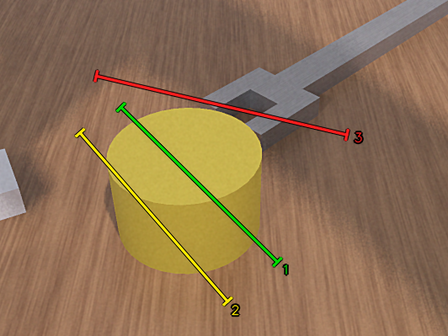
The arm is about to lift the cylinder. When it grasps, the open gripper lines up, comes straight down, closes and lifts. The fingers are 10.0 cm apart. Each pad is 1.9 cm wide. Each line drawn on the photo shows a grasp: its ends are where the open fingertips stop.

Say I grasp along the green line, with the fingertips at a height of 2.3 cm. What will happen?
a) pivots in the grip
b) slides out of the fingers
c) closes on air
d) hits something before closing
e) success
e
